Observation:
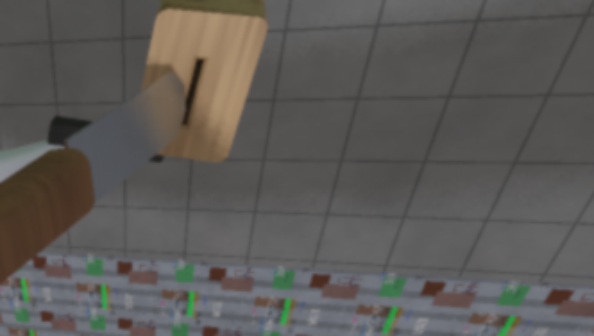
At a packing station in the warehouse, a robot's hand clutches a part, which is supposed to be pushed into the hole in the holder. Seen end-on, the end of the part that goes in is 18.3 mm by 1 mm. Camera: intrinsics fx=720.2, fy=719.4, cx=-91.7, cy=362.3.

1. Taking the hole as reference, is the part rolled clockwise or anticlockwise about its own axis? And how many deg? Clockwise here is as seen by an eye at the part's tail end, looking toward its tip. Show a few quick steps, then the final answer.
Across its tip, its midline runs from (183, 84) to (184, 109)
Matched to the hole, that would run from (187, 84) to (180, 109)
So it's rolled about 19° anticlockwise
Answer: Anticlockwise, 19 degrees
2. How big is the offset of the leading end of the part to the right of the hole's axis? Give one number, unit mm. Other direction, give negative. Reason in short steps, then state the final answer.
Tip at (184, 97), hole at (191, 94)
Gap along the axis ≈ 1.0 mm
Pushed straight in, it lands at (184, 95)
Its miss has a component of 7.0 px to the left
Scale that way ≈ 3.66 px/mm
Offset = 7.0 / 3.66 = 1.9 mm
Answer: -1.9
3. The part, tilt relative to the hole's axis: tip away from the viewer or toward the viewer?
Away
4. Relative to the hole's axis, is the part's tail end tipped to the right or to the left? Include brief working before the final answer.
Tip at (184, 97)
50 mm back along its center line: (105, 154)
If it were straight, that would be at (174, 171)
The difference has a component of 70.8 px to the left
At about 4.26 px/mm, that's 70.8 / 4.26 = 16.6 mm
Its tail end leans asin(16.6 / 50) = 19° that way, so its tip points to the right
Answer: Left
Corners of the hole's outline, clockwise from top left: (196, 59), (204, 60), (186, 126), (179, 125)
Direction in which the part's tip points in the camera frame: [0.62, -0.51, 0.60]
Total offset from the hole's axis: 2.0 mm
